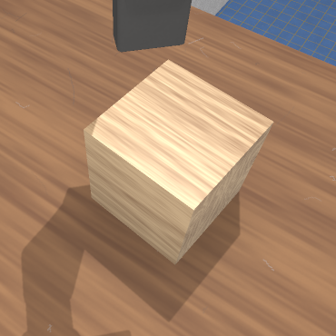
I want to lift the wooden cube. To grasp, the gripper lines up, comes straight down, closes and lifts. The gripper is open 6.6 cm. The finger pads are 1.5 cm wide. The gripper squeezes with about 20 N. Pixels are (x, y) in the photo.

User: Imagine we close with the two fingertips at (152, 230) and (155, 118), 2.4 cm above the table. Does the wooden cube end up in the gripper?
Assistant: No.
